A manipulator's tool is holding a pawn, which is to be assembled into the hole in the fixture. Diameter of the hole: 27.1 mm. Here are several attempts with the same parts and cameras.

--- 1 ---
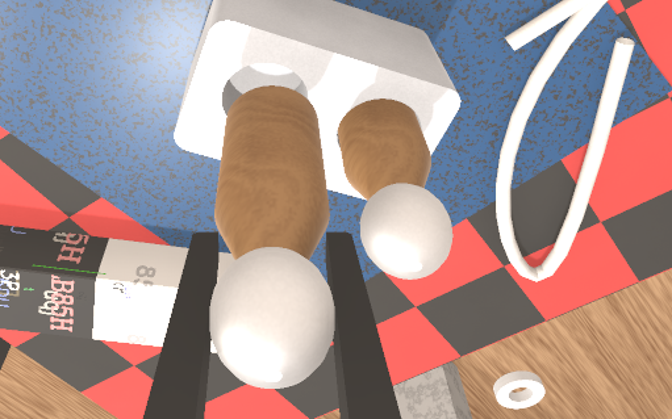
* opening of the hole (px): [265, 100]
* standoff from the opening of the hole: 17.5 mm

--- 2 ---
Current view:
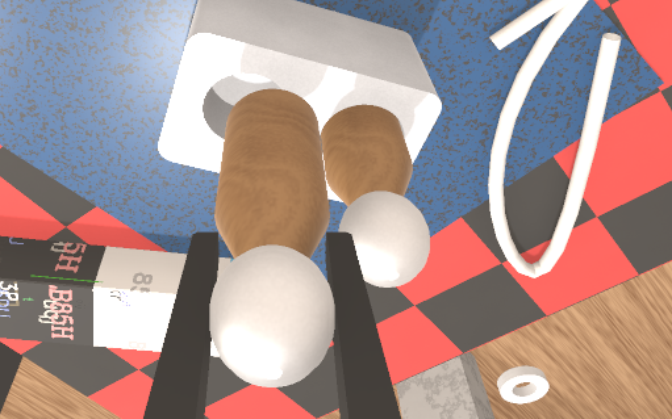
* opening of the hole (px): [246, 110]
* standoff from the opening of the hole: 16.8 mm

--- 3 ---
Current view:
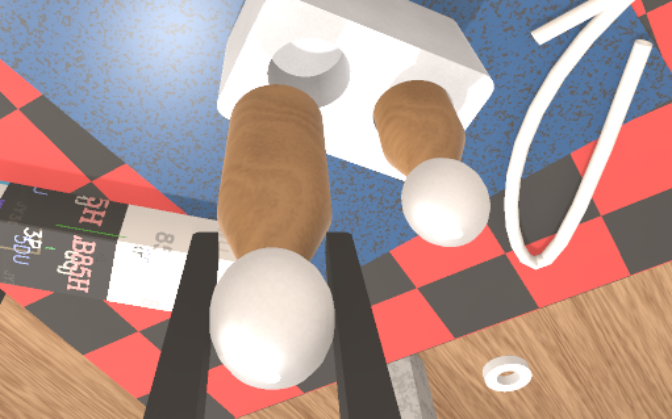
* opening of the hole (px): [308, 74]
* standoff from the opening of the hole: 27.6 mm

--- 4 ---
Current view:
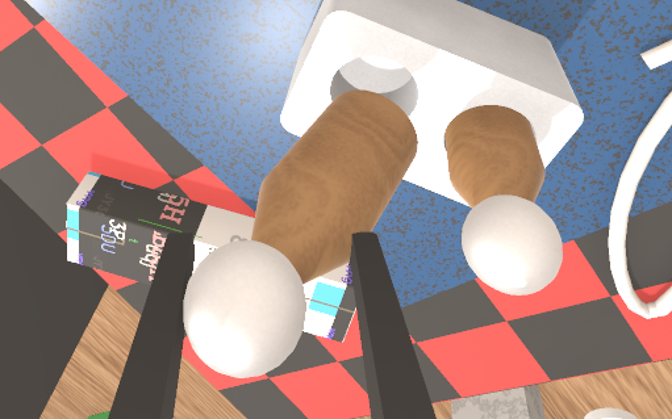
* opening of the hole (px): [373, 93]
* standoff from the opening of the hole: 25.3 mm

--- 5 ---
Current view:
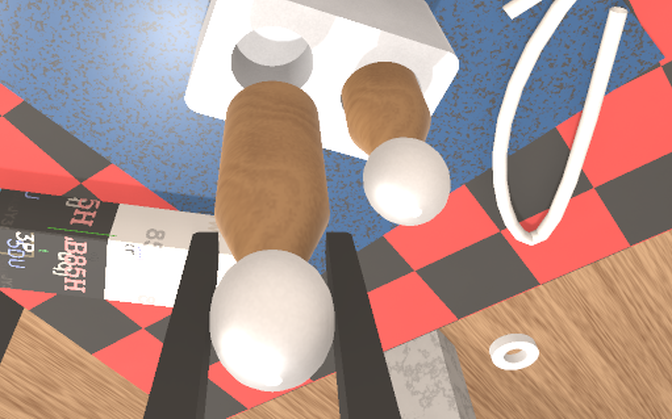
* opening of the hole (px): [272, 63]
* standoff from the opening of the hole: 29.6 mm

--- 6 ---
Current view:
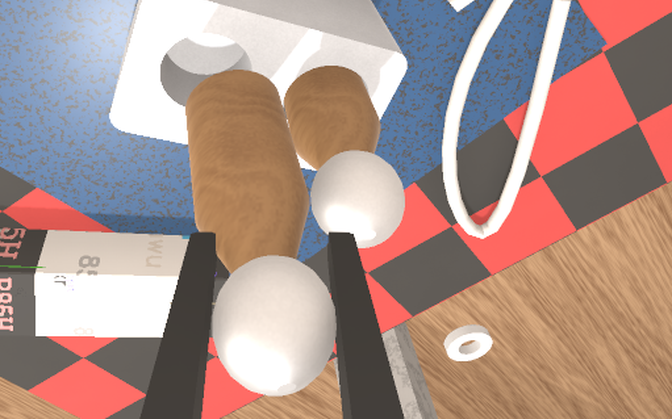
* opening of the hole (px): [206, 73]
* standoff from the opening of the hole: 14.7 mm

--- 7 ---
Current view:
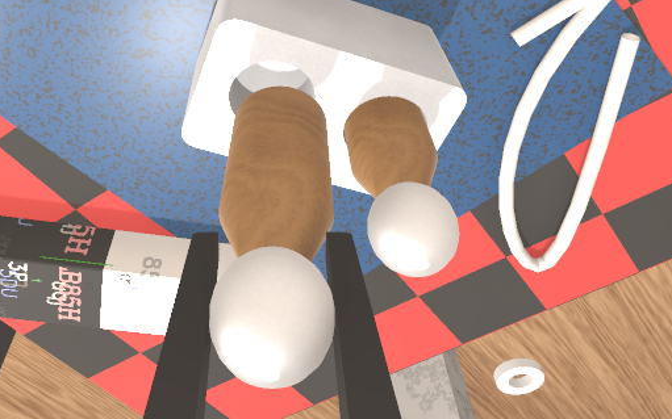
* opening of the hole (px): [272, 98]
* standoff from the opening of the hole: 18.4 mm
